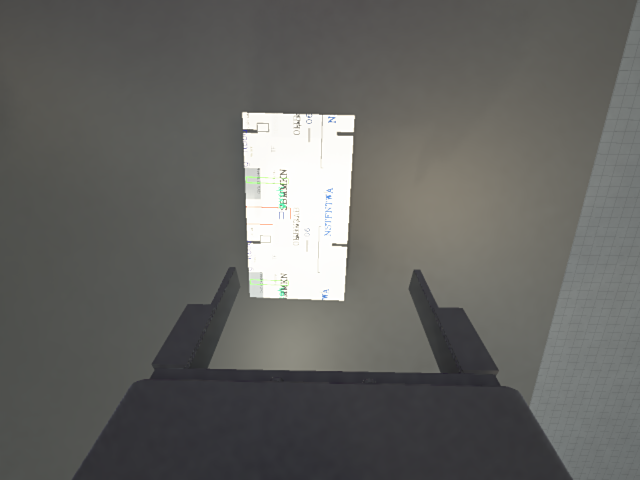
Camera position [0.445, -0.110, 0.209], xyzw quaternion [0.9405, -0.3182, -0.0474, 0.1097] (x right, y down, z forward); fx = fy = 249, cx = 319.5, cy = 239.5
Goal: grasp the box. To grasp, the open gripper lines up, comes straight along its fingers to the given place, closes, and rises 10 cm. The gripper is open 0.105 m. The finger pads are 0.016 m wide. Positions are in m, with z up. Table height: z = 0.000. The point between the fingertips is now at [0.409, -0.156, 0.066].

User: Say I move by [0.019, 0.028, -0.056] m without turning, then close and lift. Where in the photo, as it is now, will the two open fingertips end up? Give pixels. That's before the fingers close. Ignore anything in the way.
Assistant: [255, 210] and [387, 211]

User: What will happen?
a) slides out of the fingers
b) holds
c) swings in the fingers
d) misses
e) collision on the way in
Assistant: e

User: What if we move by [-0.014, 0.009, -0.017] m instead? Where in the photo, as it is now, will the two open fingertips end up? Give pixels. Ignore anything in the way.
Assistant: [222, 268] and [376, 270]

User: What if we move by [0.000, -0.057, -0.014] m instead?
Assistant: [298, 329] and [448, 331]
